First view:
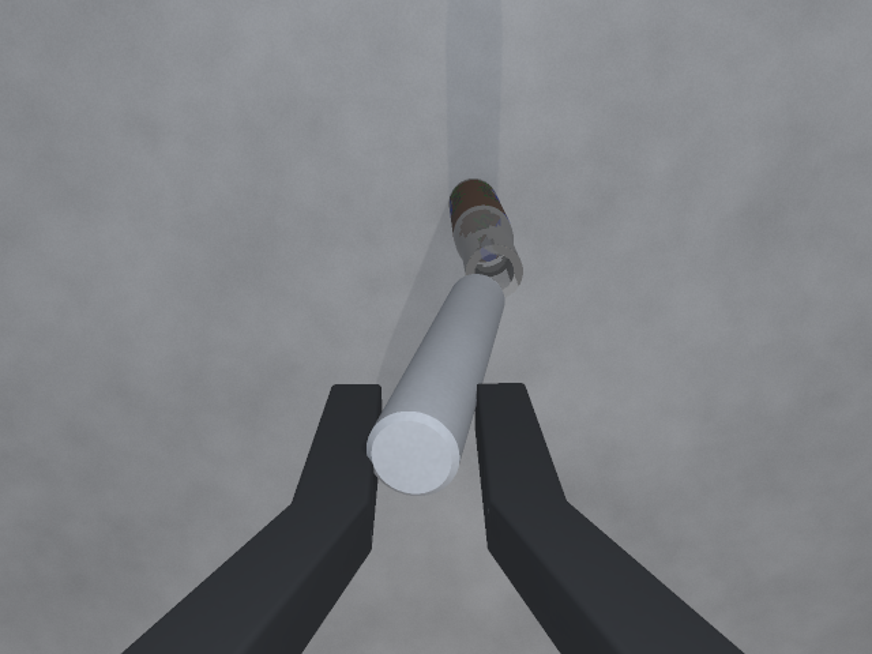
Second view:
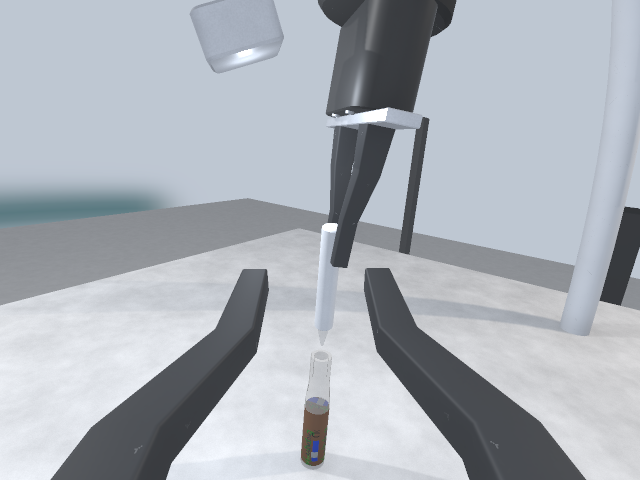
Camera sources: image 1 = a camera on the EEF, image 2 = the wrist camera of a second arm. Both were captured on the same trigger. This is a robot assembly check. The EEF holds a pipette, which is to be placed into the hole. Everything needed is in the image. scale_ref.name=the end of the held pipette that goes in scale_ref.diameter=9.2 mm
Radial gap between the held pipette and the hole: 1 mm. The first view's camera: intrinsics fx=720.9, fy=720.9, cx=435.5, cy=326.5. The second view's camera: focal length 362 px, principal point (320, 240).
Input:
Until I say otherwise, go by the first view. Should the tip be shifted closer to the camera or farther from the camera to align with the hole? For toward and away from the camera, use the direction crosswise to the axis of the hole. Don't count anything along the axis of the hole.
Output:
Farther

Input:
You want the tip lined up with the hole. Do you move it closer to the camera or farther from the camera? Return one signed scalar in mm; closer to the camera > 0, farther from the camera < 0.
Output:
-2.2

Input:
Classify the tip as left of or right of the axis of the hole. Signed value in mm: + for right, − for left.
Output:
-2.9

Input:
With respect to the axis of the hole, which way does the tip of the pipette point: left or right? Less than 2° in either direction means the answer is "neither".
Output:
Right

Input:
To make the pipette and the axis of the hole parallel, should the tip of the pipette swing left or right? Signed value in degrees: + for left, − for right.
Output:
9

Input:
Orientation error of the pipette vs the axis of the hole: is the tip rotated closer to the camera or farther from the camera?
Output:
Farther

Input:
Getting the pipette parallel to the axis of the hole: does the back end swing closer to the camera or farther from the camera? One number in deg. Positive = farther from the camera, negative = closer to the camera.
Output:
5
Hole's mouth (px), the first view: (494, 272)
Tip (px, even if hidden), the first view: (485, 280)
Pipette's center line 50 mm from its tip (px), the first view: (459, 343)
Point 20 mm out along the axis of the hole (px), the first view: (501, 295)
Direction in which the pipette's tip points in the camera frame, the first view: [0.17, -0.32, 0.93]
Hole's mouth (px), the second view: (321, 355)
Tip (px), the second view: (321, 345)
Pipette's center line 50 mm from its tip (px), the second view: (326, 289)
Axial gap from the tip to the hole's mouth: 11.0 mm
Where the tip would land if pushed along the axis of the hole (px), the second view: (320, 358)
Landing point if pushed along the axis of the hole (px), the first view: (482, 268)
